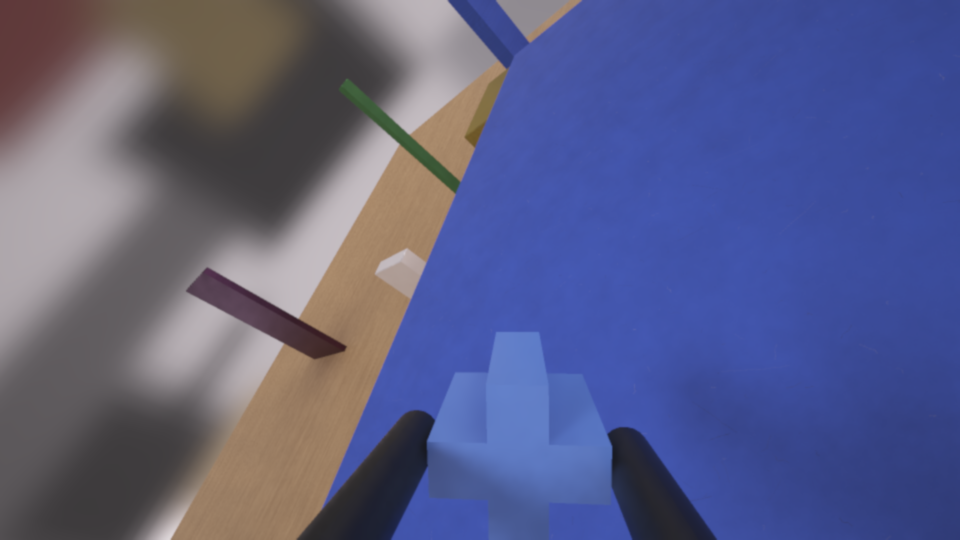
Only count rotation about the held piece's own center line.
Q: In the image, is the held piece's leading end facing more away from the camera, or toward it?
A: away
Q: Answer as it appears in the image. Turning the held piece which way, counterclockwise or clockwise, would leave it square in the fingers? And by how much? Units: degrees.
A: clockwise, 3°
